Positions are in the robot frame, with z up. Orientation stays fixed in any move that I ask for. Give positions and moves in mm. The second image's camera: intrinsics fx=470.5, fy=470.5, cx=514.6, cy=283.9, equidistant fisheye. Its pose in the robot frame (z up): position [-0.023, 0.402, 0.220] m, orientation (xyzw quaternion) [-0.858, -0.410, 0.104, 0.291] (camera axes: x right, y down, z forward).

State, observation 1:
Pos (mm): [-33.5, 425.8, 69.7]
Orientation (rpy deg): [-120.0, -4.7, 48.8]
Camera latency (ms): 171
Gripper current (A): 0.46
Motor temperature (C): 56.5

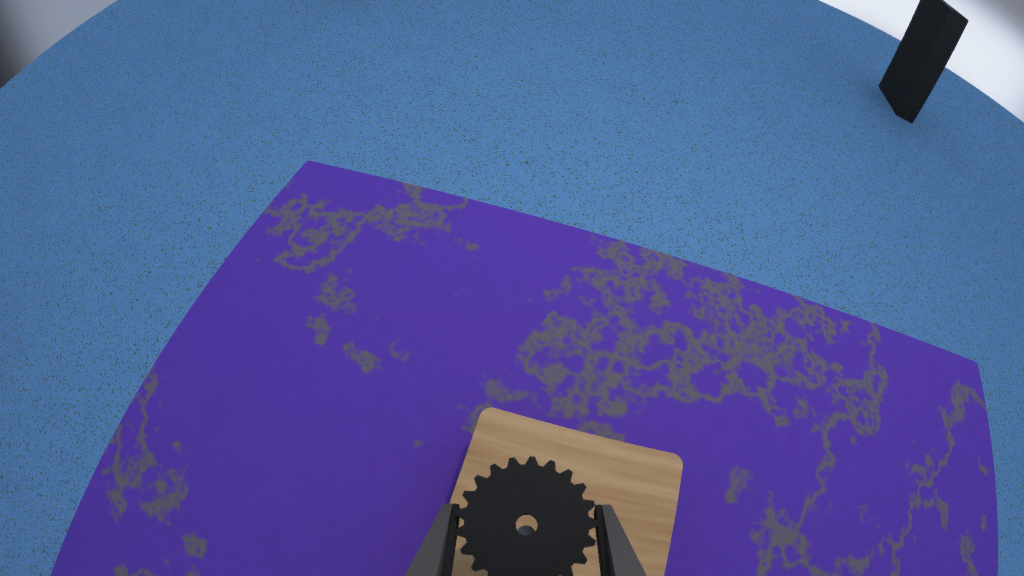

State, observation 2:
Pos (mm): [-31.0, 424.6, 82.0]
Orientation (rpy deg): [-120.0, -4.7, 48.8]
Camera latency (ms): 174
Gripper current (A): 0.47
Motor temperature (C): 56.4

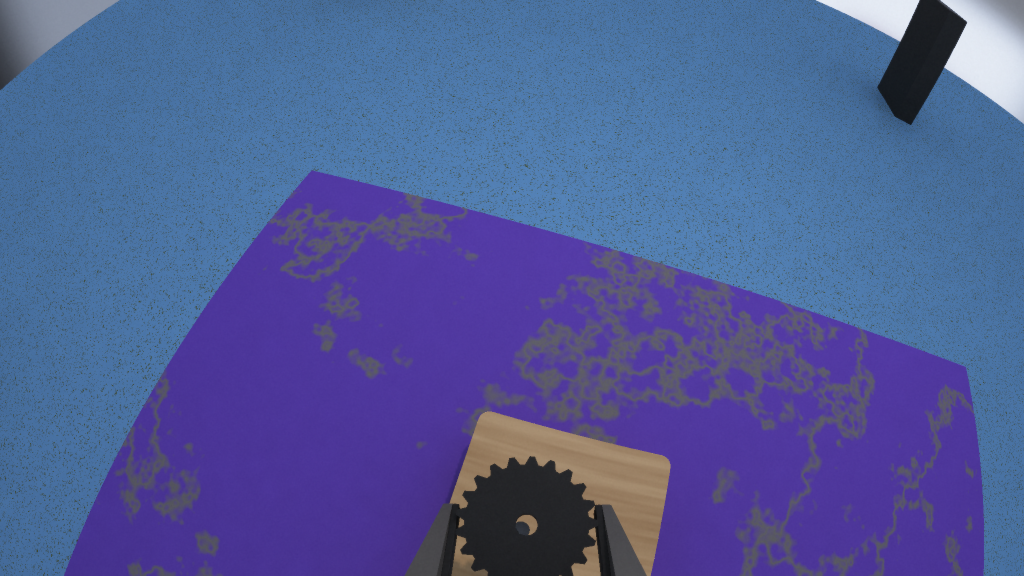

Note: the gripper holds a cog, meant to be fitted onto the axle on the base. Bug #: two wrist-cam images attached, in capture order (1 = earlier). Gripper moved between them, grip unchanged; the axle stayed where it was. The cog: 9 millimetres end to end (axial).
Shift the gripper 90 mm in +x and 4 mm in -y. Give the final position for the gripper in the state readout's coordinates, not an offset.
[59.0, 420.6, 82.0]
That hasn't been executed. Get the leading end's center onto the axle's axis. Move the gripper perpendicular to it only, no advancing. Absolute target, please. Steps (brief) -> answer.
Now at [-31.0, 424.6, 82.0]
Move by [-0.6, -0.1, 0.0]
x: -31.0 - 0.6 = -31.6
y: 424.6 - 0.1 = 424.5
z: 82.0 + 0.0 = 82.0
=> [-31.6, 424.5, 82.0]
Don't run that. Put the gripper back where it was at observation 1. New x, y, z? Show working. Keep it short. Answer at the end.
Now at [-31.0, 424.6, 82.0]
Move by [-2.5, 1.2, -12.3]
x: -31.0 - 2.5 = -33.5
y: 424.6 + 1.2 = 425.8
z: 82.0 - 12.3 = 69.7
=> [-33.5, 425.8, 69.7]
